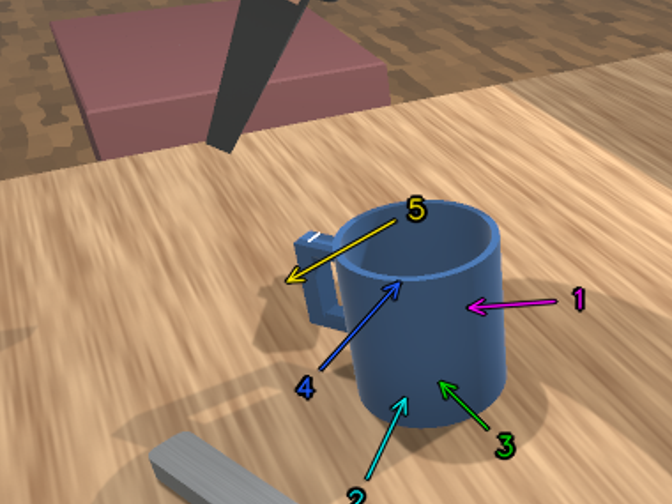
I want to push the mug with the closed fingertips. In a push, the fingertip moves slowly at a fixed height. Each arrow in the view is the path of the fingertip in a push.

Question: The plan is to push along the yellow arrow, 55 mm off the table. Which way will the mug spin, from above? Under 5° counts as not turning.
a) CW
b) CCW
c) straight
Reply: b
